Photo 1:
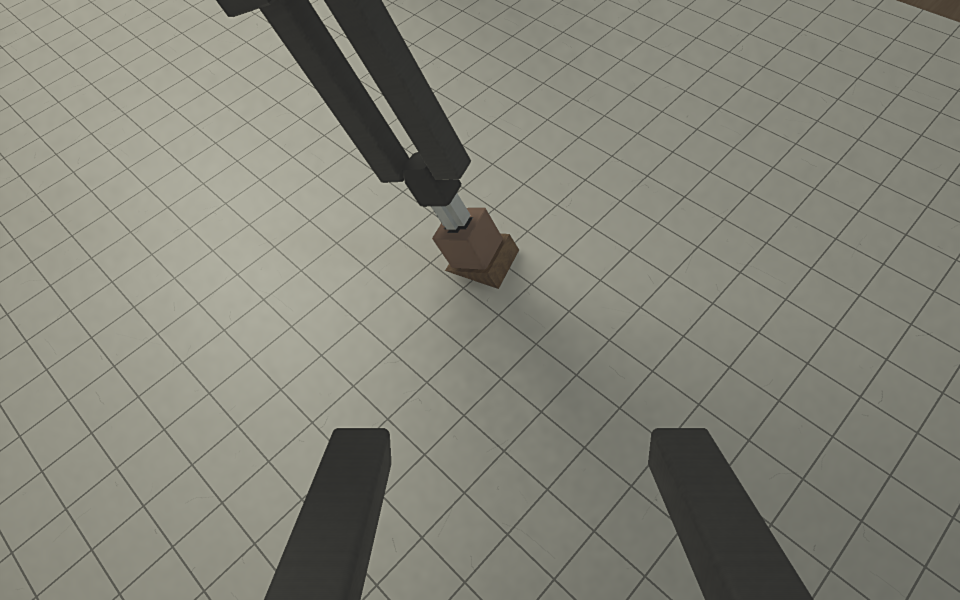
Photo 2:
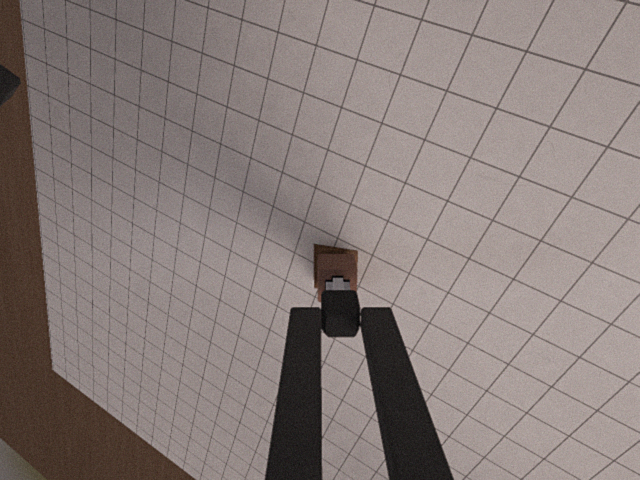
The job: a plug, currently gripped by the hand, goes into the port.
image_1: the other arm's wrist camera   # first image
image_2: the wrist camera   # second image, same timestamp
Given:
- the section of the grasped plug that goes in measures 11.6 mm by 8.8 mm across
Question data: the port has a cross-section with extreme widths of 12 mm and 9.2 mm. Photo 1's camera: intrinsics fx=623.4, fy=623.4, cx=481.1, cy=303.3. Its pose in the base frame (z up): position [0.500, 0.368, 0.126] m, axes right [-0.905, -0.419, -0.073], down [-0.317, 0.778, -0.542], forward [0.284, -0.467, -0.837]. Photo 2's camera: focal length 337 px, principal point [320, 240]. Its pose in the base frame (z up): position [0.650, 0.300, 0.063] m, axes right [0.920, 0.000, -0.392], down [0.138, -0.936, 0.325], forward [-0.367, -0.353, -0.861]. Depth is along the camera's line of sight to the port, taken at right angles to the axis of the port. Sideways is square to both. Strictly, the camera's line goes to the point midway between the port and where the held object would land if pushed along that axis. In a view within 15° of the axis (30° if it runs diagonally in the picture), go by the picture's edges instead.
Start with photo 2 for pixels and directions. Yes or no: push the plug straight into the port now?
Yes. It's lined up and straight, so guide it straight in.
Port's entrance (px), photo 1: [458, 223]
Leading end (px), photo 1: [457, 220]
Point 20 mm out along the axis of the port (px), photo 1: [437, 189]
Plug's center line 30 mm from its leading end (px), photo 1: [423, 168]
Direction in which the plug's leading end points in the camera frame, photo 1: [0.42, 0.62, 0.66]
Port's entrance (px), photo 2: [337, 286]
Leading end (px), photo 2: [337, 287]
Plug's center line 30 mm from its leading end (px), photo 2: [340, 321]
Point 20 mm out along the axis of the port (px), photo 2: [339, 307]
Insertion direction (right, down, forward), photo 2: [0.00, -0.35, 0.94]
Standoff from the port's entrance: 1.3 mm
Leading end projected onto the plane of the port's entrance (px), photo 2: [337, 286]
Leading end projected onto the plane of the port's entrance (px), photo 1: [458, 223]

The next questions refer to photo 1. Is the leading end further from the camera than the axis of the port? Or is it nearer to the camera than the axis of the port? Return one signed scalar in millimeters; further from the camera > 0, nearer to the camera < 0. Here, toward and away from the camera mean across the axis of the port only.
0.0
